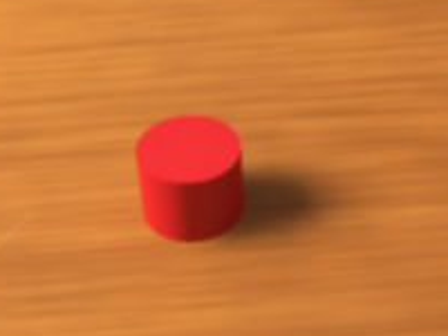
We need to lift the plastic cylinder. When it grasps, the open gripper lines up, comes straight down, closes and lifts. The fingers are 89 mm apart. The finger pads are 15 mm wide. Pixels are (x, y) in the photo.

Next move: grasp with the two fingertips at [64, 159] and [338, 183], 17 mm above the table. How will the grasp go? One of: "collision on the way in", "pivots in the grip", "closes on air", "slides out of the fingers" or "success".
success
